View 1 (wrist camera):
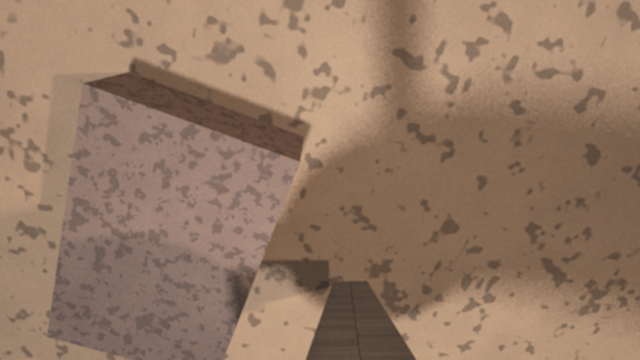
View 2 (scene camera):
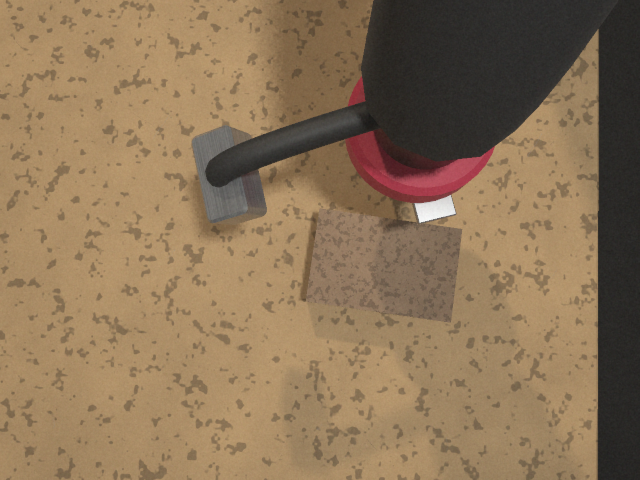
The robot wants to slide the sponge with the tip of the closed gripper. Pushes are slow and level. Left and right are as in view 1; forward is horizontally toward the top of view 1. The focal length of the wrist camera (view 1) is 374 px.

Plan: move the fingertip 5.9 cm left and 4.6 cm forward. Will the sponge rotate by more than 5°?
Yes.

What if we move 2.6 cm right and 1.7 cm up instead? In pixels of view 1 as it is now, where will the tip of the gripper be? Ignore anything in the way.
(424, 324)

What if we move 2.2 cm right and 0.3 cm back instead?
(404, 299)
